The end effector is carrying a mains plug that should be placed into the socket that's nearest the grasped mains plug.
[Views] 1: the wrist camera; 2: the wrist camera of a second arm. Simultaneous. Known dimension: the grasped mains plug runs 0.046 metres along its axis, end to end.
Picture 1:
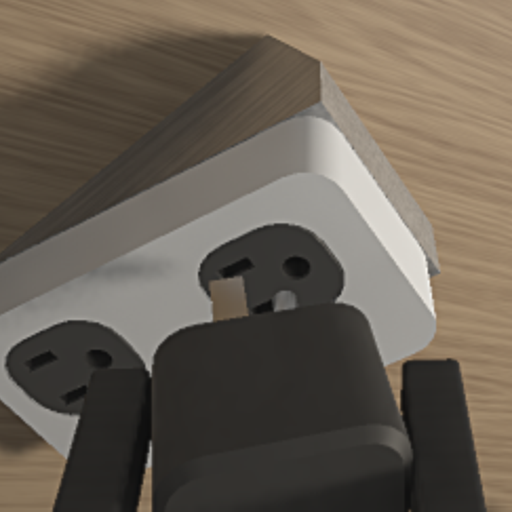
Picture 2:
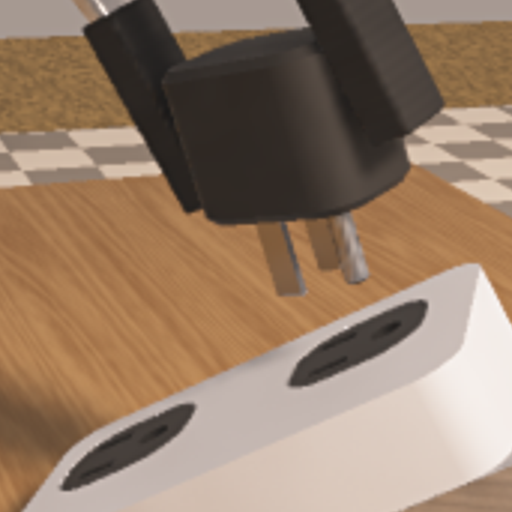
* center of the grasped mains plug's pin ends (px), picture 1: (254, 303)
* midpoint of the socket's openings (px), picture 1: (271, 279)
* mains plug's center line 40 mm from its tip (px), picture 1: (283, 482)
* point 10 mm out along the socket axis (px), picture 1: (269, 316)
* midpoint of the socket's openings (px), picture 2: (357, 343)
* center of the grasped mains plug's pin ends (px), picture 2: (334, 281)
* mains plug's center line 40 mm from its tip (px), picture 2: (271, 76)
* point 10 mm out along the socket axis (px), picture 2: (332, 296)
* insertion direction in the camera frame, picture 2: [0.46, 0.86, 0.23]
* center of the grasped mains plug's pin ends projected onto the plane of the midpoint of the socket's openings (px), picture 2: (361, 332)
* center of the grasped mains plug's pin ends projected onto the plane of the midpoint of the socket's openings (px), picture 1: (257, 261)

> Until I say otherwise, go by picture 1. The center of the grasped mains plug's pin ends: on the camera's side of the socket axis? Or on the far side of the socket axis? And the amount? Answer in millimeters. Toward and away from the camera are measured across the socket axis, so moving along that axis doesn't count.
camera's side, 5 mm

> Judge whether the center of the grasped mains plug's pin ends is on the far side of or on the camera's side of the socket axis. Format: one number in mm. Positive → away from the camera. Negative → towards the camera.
-5

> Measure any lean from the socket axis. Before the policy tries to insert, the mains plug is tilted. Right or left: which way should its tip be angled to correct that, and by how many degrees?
Right, 10 degrees

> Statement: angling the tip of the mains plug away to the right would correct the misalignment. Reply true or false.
true

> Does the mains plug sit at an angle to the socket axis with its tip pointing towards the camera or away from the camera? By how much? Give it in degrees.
away, 7°

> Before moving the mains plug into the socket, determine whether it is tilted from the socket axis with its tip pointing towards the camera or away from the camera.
away

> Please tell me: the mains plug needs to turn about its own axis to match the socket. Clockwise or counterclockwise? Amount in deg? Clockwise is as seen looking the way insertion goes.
counterclockwise, 29°

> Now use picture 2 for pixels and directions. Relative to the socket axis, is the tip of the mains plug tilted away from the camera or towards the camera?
away
